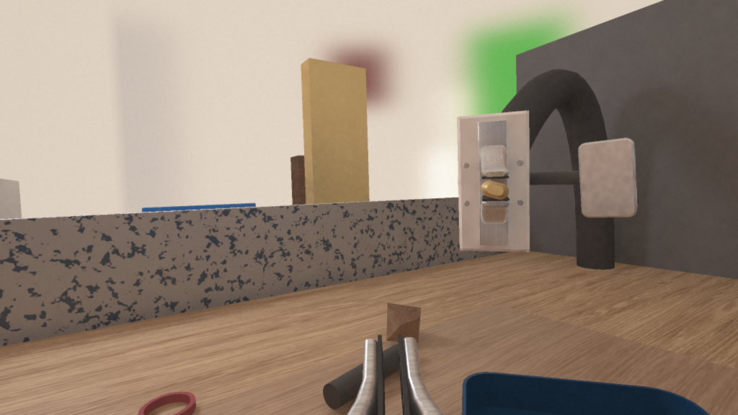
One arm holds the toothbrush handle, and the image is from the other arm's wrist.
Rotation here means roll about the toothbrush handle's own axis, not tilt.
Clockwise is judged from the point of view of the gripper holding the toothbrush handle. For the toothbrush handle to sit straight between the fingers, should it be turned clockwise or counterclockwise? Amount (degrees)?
17° clockwise
